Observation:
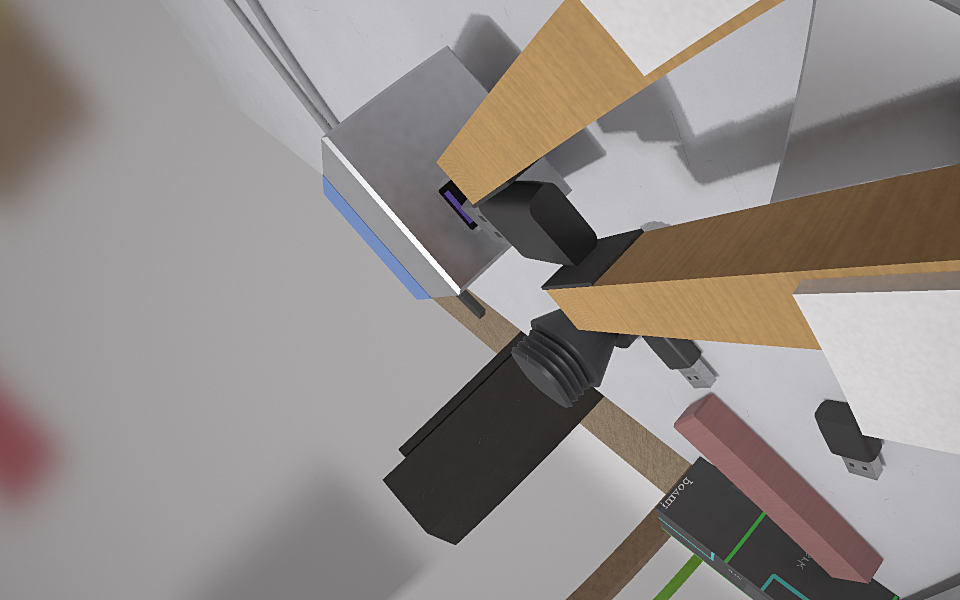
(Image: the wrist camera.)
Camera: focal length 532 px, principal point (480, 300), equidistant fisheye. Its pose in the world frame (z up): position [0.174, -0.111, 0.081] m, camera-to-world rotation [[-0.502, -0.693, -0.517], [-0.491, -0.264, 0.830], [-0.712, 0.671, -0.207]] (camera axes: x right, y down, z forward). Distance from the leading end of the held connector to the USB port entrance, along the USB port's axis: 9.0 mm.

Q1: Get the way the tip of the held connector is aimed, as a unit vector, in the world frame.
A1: [-0.07, 1.00, 0.06]
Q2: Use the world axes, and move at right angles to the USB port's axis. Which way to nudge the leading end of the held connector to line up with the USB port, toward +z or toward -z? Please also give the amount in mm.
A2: 1.2 mm -z
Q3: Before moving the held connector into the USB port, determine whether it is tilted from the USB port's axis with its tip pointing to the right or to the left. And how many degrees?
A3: 14 degrees left
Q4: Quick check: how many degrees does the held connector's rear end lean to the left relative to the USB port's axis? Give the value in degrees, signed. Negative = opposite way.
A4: -14
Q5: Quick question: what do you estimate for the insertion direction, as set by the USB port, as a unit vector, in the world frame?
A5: [-0.37, 0.93, 0.00]
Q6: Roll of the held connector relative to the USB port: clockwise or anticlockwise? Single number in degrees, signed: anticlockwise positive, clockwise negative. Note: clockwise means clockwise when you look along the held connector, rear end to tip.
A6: +10
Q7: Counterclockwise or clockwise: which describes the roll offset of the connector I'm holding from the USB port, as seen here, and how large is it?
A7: Counterclockwise, 10°.
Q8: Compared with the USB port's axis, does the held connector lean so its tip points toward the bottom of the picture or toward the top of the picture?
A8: Up
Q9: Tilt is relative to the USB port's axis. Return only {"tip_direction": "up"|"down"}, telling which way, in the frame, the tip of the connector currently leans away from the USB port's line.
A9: {"tip_direction": "up"}
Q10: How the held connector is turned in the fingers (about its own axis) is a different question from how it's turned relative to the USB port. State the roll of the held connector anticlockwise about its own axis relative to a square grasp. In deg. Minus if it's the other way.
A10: +10
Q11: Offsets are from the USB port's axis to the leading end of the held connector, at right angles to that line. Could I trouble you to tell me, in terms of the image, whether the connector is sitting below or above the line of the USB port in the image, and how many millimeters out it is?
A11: Below, 4.7 mm
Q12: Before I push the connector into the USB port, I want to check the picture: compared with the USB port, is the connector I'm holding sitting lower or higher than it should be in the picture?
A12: lower
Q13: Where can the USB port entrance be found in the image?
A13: (462, 204)
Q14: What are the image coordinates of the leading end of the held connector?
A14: (483, 217)
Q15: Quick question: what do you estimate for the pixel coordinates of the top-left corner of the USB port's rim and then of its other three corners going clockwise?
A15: (437, 190), (453, 177), (487, 217), (471, 231)
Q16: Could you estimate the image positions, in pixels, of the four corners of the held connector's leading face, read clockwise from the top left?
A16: (472, 192), (505, 227), (494, 242), (459, 207)
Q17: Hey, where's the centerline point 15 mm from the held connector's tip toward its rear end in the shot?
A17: (520, 221)
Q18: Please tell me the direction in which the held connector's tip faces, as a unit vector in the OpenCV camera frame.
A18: [-0.49, -0.17, 0.85]
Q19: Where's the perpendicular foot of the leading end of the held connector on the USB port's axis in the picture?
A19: (472, 196)
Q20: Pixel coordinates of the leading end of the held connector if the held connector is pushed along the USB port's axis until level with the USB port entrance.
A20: (473, 223)
